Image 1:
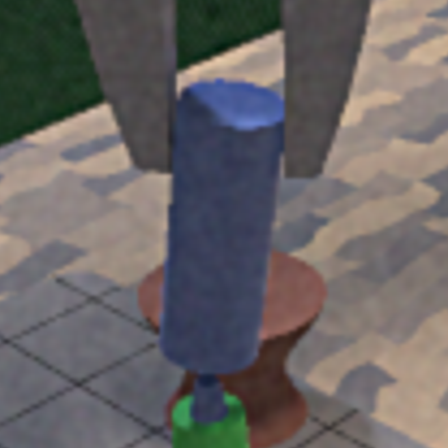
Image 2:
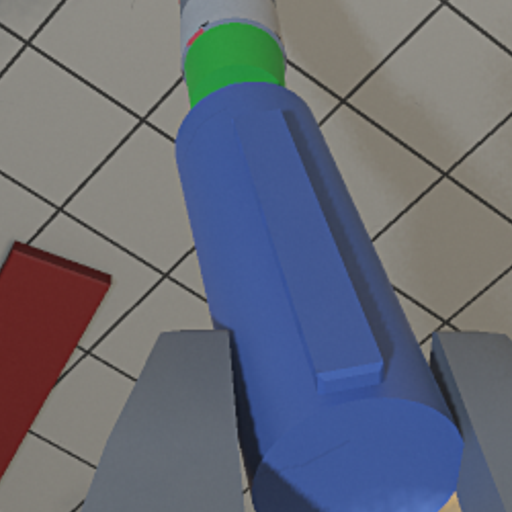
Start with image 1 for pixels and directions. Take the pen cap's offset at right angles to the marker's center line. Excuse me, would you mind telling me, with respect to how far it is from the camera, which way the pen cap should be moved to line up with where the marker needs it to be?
Nearer the camera
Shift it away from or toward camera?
Toward
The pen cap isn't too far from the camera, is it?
Yes, it is.
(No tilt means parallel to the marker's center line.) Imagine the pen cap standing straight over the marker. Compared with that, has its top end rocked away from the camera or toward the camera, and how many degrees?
Toward the camera, 1.6 degrees.
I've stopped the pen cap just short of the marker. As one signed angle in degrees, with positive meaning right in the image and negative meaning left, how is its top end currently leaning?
7.2°
